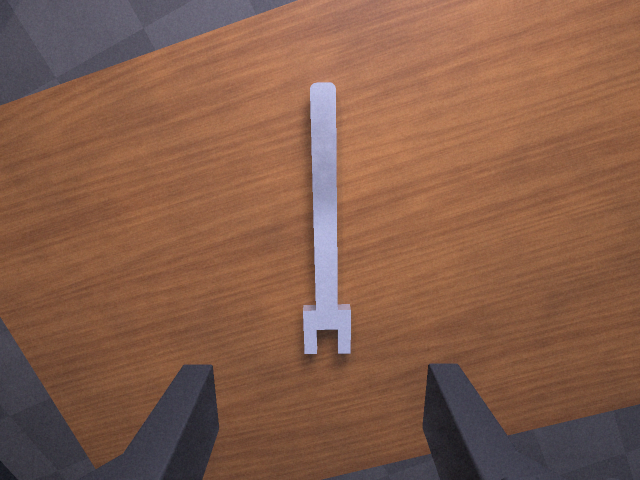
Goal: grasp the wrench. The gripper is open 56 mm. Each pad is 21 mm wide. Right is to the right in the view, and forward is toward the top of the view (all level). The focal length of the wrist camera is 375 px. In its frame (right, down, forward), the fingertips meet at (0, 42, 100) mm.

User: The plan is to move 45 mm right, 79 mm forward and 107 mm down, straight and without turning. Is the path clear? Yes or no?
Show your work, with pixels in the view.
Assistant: Path of the gripper's tip: (320, 397) to (415, 104)
Height above the table: 141 mm to 34 mm
Nothing is in the way.
Answer: Yes

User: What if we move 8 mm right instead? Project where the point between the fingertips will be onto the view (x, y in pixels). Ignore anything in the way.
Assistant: (352, 397)

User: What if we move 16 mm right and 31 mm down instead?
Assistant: (365, 335)

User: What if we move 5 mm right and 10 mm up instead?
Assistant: (341, 428)

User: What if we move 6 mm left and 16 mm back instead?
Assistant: (297, 446)

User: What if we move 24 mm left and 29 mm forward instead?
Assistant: (224, 300)

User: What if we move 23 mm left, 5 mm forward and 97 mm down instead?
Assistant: (276, 256)

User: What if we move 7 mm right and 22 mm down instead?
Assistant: (342, 350)
